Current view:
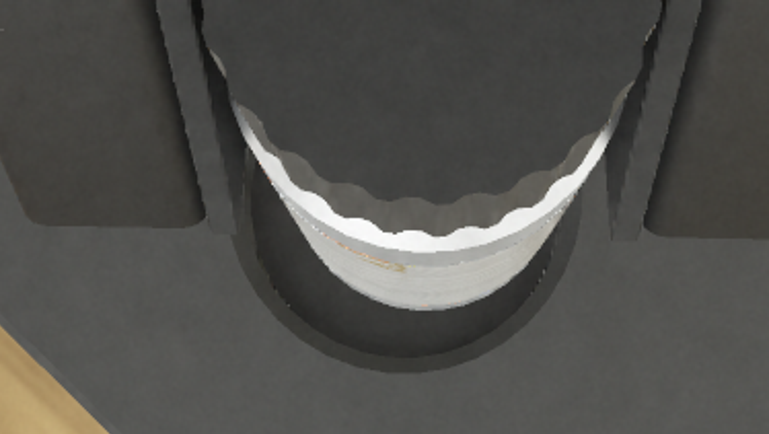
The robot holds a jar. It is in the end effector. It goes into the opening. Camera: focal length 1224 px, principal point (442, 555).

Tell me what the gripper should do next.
It's lined up and straight, so guide it straight in.

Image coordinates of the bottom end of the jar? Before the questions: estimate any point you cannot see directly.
(425, 176)

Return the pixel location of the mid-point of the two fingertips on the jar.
(426, 141)

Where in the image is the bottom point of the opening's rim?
(404, 356)

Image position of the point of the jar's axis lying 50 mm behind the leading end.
(428, 16)

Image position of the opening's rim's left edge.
(241, 192)

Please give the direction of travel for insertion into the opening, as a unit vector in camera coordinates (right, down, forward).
[-0.02, -0.11, 0.99]

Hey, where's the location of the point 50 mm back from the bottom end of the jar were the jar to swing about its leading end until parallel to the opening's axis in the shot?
(428, 16)

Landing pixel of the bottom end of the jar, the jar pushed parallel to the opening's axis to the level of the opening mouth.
(425, 191)
